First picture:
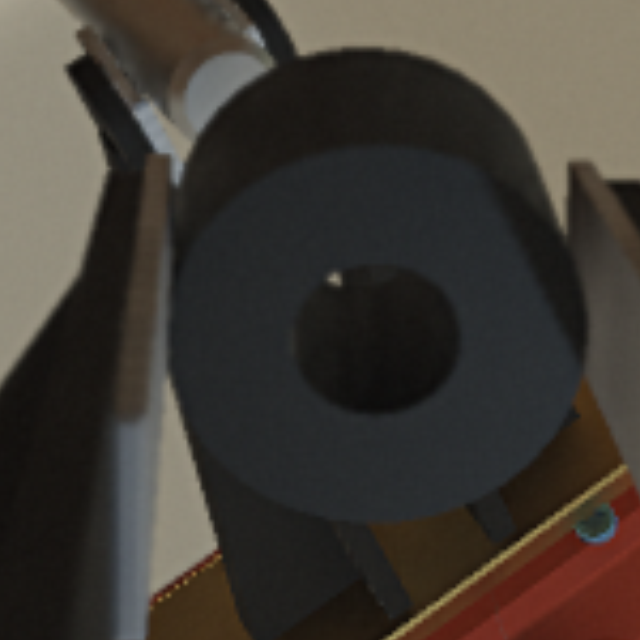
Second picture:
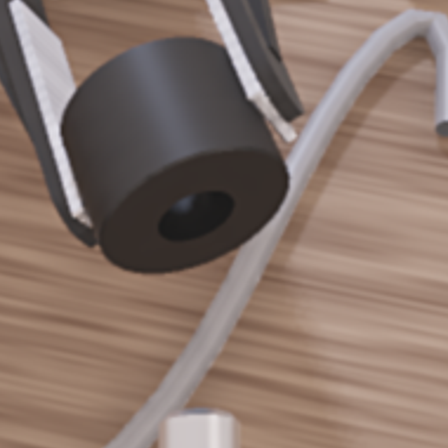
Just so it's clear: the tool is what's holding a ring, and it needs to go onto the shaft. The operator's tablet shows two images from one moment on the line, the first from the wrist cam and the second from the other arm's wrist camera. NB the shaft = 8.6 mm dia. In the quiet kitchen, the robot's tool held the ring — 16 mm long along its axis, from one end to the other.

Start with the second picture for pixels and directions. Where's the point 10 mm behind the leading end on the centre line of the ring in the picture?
[167, 147]
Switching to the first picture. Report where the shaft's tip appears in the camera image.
[228, 96]
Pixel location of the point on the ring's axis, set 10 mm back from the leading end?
[369, 293]
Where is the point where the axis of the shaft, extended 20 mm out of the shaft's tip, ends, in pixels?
[340, 204]
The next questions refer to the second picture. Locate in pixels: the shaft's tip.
[199, 416]
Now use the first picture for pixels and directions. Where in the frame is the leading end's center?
[358, 219]
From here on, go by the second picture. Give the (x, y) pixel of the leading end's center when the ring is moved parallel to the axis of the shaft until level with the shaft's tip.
[199, 416]
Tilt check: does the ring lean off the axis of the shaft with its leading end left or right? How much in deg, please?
19 degrees right
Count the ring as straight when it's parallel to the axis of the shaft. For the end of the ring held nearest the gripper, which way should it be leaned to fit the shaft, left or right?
right
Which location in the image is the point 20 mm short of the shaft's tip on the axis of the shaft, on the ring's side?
[196, 240]
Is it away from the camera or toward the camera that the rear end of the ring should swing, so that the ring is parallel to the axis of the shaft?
Toward
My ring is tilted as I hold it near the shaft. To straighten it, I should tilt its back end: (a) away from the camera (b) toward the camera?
b
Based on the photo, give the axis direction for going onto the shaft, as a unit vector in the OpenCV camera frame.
[0.00, 0.97, -0.23]
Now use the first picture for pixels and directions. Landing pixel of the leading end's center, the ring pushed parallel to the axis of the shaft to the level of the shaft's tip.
[227, 93]
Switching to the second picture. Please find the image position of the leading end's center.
[196, 216]
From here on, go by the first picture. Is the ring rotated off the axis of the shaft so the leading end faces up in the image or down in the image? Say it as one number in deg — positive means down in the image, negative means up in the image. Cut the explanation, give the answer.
0
